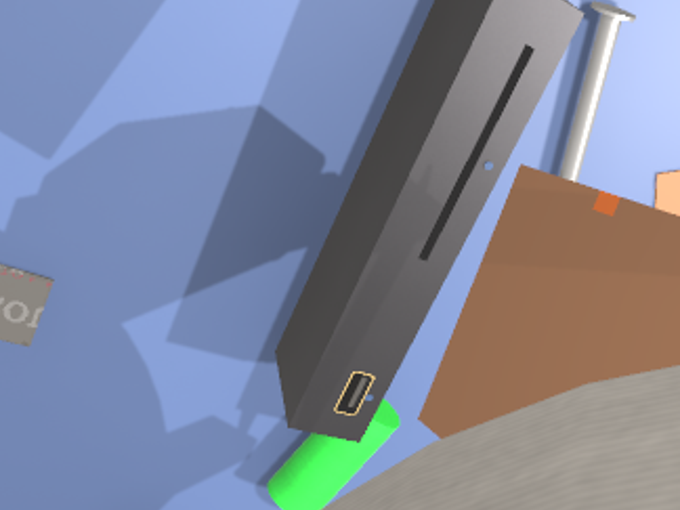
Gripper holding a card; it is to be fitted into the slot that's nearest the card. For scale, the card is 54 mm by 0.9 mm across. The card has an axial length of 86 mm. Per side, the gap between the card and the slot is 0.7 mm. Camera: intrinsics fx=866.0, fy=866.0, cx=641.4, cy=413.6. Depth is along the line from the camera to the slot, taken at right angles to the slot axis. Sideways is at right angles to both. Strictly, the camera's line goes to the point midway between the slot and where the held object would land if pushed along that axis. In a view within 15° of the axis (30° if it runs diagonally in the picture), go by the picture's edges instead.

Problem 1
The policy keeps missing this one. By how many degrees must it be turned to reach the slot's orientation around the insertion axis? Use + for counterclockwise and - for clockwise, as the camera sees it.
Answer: 2°
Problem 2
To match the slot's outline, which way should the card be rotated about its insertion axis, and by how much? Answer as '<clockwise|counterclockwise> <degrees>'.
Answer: counterclockwise 2
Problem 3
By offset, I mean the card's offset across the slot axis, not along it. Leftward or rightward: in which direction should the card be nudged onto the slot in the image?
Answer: Rightward
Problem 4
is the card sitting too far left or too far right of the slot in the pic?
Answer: too far left
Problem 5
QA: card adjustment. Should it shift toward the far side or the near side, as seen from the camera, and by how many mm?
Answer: Near side, 4 mm
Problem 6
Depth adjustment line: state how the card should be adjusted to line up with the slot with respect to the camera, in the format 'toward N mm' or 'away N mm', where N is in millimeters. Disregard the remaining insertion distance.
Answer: toward 4 mm
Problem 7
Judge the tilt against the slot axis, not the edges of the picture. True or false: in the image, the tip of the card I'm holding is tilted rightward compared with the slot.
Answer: False
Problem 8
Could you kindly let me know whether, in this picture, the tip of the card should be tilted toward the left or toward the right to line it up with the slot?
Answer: The tip should be tilted toward the right.
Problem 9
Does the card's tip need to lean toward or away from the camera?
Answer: It needs to lean toward the camera.
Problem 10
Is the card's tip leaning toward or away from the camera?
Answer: It's leaning away from the camera.
